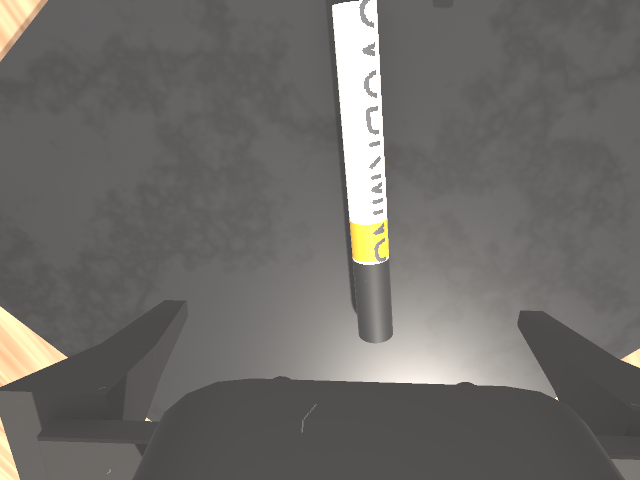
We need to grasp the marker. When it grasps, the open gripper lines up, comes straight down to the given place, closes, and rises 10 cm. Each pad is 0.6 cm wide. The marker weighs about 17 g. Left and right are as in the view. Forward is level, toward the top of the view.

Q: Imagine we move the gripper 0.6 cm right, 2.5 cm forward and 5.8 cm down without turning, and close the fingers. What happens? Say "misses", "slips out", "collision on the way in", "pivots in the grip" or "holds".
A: holds

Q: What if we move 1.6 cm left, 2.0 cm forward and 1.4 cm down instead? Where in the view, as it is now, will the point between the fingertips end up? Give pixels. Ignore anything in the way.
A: (305, 238)

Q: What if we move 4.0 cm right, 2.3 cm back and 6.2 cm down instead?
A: (431, 284)

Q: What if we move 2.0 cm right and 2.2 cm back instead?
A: (410, 368)

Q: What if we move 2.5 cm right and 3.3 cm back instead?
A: (421, 395)
